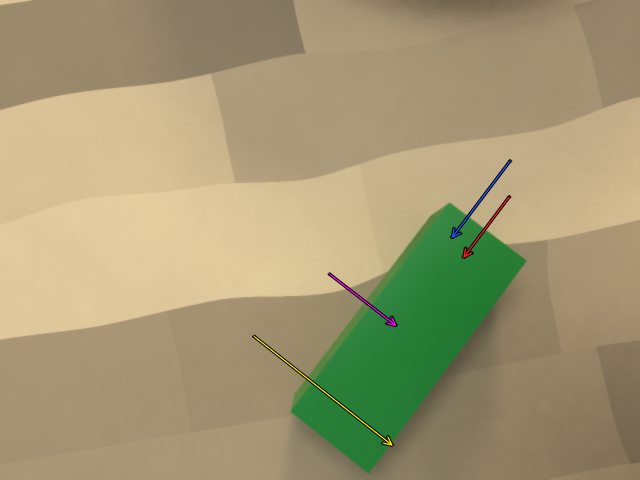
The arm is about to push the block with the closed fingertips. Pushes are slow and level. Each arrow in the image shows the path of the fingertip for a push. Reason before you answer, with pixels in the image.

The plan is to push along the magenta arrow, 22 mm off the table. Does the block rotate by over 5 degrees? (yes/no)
Center of mass: [402, 331]
Path: [329, 274] to [395, 325]
The line of the push goes through the center of mass.
That leaves almost no lever to turn it.
Answer: no
